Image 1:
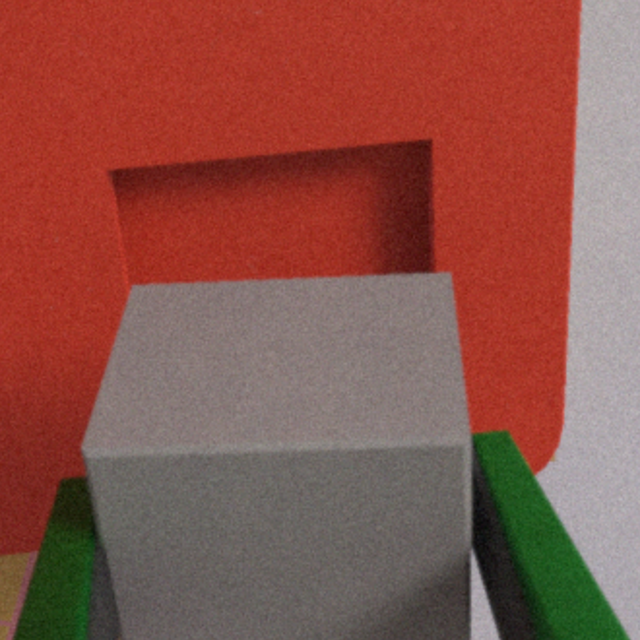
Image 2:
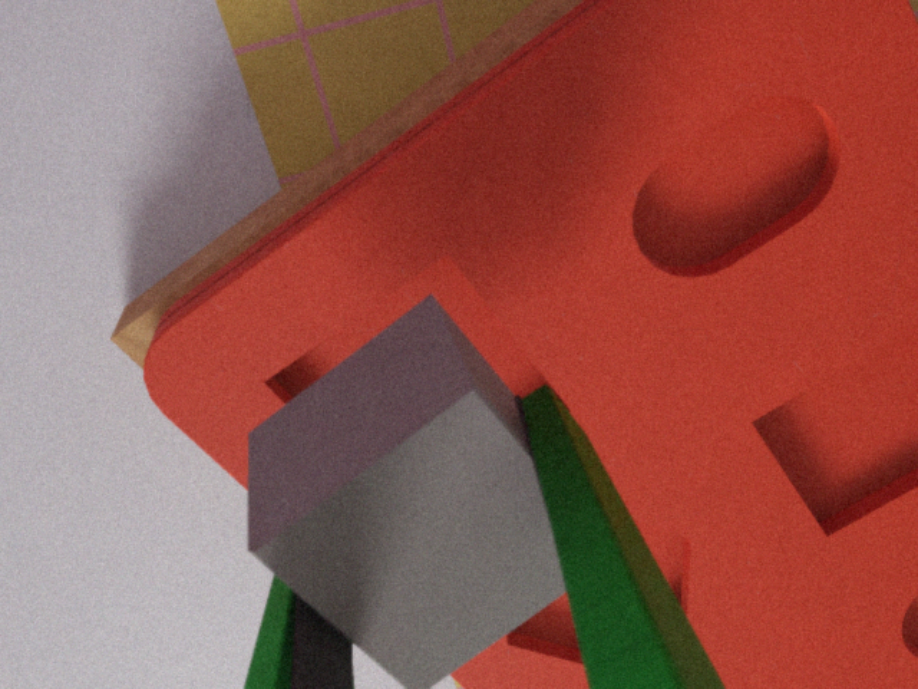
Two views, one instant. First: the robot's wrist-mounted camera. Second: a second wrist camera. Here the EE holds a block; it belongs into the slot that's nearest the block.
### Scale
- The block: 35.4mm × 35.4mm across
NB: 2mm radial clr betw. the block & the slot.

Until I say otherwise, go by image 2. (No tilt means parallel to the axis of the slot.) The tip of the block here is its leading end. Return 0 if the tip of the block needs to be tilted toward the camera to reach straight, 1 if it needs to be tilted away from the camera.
0
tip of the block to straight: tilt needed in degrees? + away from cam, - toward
-4°
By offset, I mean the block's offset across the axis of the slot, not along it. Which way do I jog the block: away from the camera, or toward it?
away
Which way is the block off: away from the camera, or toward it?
toward
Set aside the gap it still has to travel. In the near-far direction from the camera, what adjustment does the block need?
Move it farther from the camera.
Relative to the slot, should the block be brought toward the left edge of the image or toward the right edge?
It should be brought toward the right edge.
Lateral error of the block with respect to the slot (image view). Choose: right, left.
Left
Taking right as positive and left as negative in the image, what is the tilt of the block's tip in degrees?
-6°
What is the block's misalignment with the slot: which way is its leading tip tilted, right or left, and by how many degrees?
Left, 6 degrees
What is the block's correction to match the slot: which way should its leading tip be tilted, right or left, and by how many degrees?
Right, 6 degrees
